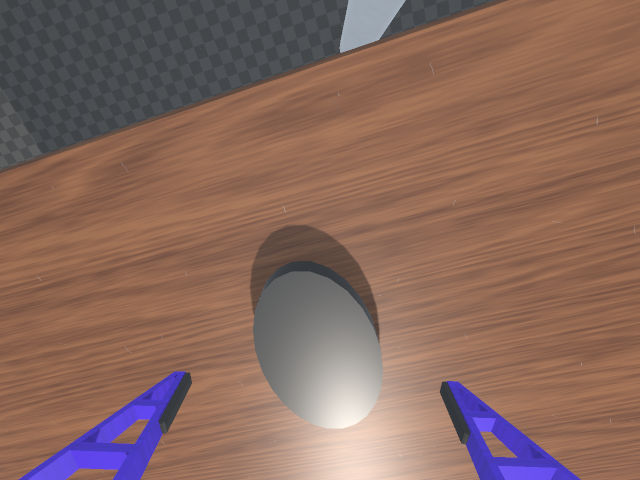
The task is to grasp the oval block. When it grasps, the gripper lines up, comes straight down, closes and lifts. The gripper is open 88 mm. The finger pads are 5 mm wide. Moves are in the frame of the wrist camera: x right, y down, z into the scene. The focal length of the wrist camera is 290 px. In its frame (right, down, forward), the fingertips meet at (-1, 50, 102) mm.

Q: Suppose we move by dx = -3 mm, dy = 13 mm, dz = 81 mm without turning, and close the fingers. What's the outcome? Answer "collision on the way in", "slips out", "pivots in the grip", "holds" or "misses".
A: holds
